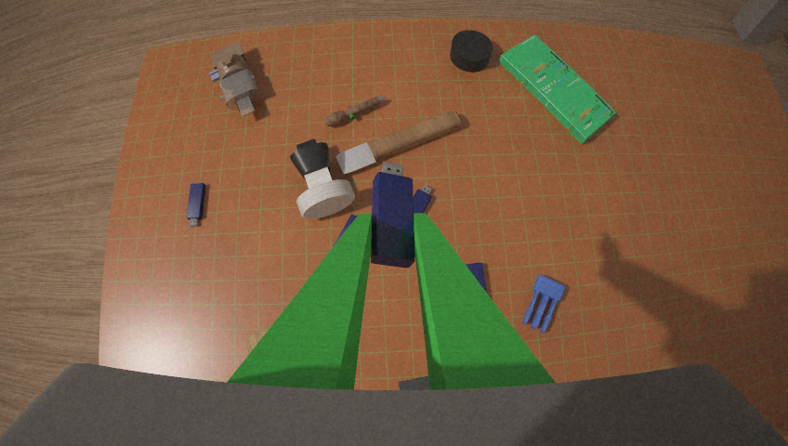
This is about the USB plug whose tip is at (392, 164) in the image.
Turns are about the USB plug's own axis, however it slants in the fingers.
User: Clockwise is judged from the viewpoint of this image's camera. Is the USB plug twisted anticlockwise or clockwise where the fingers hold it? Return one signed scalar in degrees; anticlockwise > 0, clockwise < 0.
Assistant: -19
